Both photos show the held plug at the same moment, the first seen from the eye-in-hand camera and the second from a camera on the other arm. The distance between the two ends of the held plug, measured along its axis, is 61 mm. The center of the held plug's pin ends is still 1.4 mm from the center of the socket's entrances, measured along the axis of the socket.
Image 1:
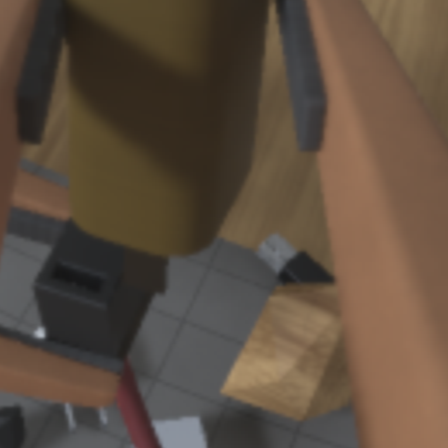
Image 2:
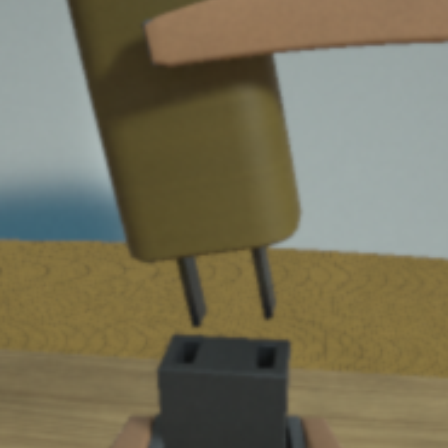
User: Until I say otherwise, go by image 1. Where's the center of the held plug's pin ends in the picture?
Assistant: (160, 260)

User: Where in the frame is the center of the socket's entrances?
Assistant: (94, 245)

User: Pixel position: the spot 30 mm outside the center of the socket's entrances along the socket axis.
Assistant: (78, 118)

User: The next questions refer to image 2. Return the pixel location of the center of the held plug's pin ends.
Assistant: (235, 316)

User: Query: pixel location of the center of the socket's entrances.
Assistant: (226, 353)

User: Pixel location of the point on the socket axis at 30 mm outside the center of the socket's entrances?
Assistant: (224, 171)

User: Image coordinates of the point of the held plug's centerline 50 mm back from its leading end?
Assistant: (173, 29)

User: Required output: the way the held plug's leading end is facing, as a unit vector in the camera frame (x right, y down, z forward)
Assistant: [0.19, 0.87, 0.46]

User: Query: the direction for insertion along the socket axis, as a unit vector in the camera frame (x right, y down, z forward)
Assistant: [0.00, 0.88, 0.48]

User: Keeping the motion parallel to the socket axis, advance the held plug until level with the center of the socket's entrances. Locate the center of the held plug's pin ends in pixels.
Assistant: (235, 323)

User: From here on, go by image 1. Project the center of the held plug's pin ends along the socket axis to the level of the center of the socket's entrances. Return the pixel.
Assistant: (160, 265)

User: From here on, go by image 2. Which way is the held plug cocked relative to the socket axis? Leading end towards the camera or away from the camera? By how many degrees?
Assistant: towards, 1 deg

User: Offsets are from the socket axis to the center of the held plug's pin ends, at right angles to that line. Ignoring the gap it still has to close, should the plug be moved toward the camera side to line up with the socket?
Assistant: Yes

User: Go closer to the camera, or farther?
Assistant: Closer.

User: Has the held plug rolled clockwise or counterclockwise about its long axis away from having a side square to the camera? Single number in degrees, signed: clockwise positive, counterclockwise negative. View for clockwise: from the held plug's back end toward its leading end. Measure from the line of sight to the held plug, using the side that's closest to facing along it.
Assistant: 13

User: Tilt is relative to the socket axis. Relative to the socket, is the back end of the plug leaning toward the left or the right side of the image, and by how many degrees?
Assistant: Toward the left side, 11 degrees

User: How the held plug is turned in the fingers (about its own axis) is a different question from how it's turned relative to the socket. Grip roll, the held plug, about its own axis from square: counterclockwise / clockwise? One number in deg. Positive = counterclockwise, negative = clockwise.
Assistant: -20

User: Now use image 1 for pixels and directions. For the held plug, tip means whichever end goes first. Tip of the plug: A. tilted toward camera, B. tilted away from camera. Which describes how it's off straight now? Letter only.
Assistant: A

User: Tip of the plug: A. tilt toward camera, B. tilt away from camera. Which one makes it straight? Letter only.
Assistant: B
